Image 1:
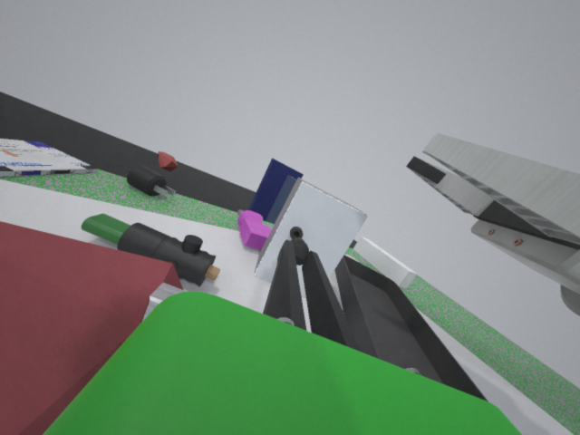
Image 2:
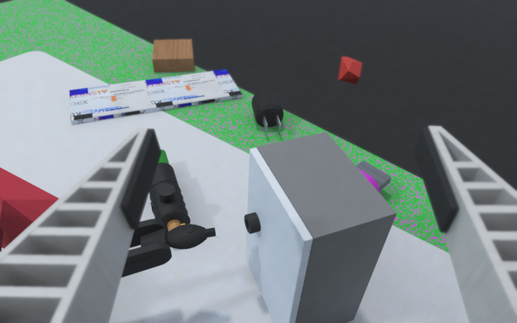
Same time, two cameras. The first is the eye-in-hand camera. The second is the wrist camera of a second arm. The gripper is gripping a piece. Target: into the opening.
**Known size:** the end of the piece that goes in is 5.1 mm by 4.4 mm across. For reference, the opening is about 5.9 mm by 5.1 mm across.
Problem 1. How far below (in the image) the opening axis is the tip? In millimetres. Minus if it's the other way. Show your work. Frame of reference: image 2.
Tip at (215,231), opening at (247,224)
Gap along the axis ≈ 18.8 mm
Pushed straight in, it lands at (247,222)
Its miss has a component of 1.4 px toward the top of the picture
Scale that way ≈ 1.81 px/mm
Offset = 1.4 / 1.81 = 0.8 mm
Answer: -0.8

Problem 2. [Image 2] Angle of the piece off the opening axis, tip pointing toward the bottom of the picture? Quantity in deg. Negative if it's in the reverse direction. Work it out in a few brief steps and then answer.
Tip at (215,231)
30 mm back along its center line: (158,240)
If it were straight, that would be at (159,247)
The difference has a component of 6.4 px toward the top of the picture
At about 1.93 px/mm, that's 6.4 / 1.93 = 3.3 mm
Its tail end leans asin(3.3 / 30) = 6° that way, so its tip points toward the bottom of the picture
Answer: 6

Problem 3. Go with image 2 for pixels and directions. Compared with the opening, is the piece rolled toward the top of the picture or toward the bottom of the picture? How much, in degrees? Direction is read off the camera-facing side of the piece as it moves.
Hard to tell from this view: somewhere between 33° up and 6° down. I'd look again from closer, or from another side.

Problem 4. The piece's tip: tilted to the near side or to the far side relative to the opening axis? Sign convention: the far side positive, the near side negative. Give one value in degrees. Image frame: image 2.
-6

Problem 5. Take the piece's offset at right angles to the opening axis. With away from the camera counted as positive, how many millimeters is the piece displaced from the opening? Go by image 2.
-2.0 mm

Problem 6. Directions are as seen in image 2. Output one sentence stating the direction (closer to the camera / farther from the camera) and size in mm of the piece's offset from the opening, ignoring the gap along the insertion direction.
The piece is 2.0 mm closer to the camera.

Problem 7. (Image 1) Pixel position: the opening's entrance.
(296,234)

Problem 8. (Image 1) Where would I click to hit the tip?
(300,240)

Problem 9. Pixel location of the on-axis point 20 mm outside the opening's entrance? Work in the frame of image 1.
(298,243)

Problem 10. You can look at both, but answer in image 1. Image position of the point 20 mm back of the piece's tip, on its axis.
(298,249)

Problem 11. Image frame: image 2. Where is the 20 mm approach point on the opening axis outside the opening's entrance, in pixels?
(212,233)

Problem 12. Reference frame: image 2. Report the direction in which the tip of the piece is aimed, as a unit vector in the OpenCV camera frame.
[0.97, -0.12, 0.20]

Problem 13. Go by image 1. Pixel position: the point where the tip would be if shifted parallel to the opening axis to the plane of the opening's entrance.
(298,232)
